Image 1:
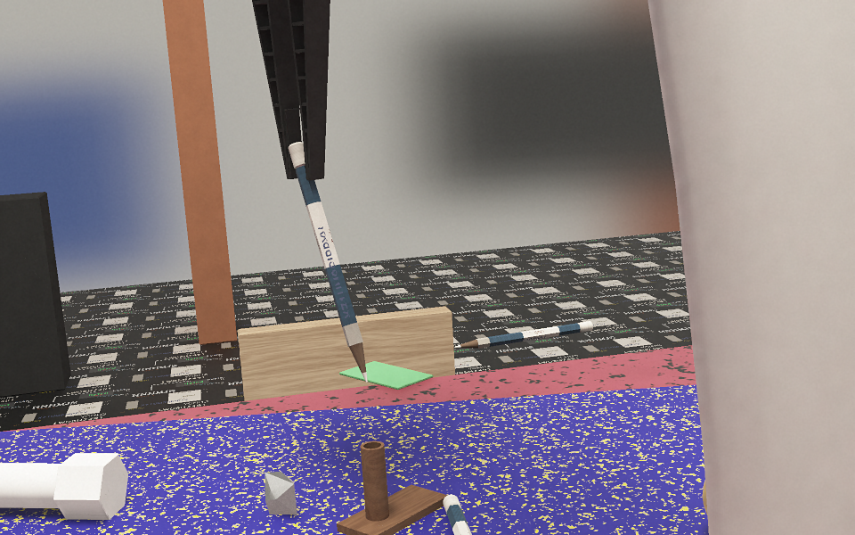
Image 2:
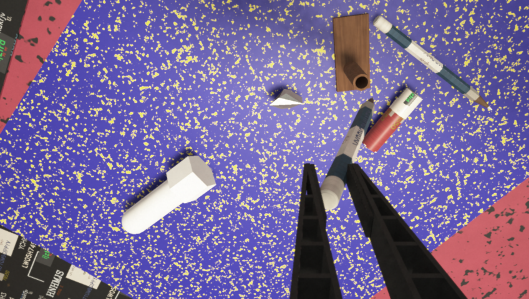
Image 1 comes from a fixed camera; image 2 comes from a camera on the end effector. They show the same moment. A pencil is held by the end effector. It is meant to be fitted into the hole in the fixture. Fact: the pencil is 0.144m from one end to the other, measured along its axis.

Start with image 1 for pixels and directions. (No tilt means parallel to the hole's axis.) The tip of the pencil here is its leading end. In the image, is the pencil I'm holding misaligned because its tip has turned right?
Yes
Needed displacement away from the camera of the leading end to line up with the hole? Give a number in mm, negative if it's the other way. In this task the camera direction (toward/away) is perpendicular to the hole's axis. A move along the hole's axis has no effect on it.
-0.5
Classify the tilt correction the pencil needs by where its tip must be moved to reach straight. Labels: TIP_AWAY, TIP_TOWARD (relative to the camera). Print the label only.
TIP_AWAY
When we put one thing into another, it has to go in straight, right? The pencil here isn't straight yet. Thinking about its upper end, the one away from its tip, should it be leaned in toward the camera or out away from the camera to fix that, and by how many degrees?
In toward the camera, 17.0 degrees.
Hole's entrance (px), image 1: x=372, y=445
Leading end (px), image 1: x=366, y=382
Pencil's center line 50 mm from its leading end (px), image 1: x=341, y=298
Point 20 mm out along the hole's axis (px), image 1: x=369, y=412
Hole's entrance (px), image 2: x=361, y=82
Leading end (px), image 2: x=372, y=97
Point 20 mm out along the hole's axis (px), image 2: x=367, y=90
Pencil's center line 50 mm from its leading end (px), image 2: x=361, y=121
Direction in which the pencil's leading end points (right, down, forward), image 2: [0.36, -0.40, 0.84]
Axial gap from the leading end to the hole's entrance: 38.0 mm
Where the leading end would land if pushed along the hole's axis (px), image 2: x=360, y=82
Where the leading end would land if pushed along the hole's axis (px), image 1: x=371, y=445
